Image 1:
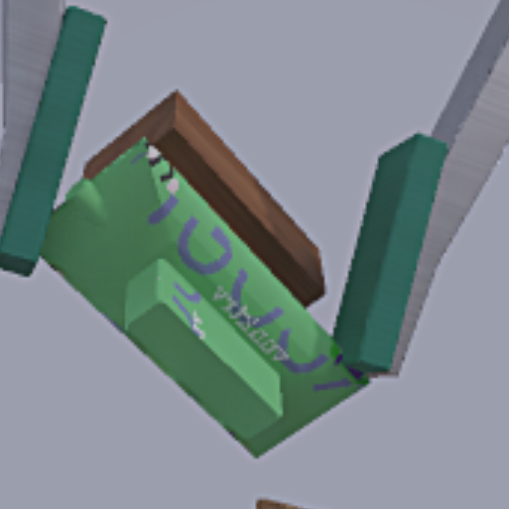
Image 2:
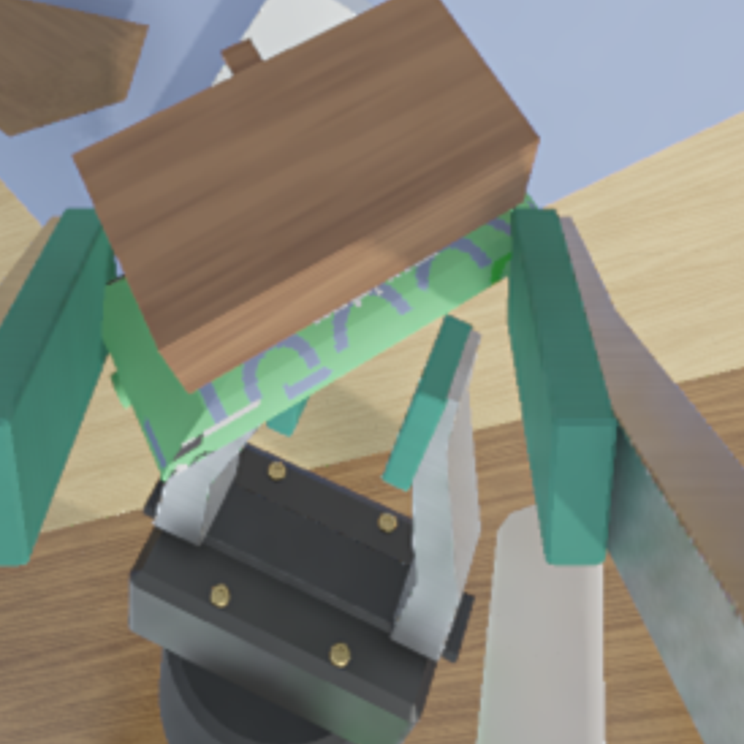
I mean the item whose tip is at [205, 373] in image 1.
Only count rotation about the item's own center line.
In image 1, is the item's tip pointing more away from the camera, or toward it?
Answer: toward
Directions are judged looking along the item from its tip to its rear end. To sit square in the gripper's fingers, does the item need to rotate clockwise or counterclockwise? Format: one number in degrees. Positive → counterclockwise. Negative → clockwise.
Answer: 30
